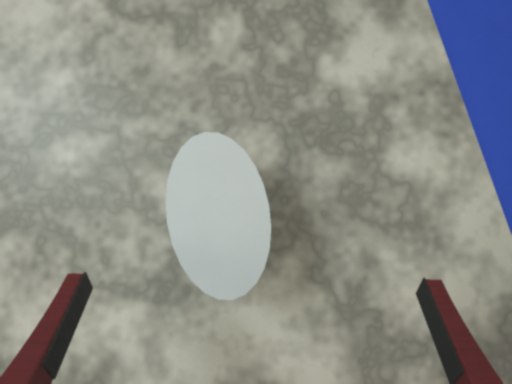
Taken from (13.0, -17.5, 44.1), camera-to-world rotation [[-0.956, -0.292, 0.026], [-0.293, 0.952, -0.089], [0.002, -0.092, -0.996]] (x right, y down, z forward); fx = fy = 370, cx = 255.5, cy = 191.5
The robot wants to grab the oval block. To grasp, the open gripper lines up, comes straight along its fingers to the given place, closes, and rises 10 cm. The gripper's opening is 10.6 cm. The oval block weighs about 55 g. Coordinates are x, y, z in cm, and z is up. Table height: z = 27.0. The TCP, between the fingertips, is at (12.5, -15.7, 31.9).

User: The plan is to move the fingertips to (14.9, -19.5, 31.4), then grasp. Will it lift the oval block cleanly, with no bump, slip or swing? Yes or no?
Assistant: No
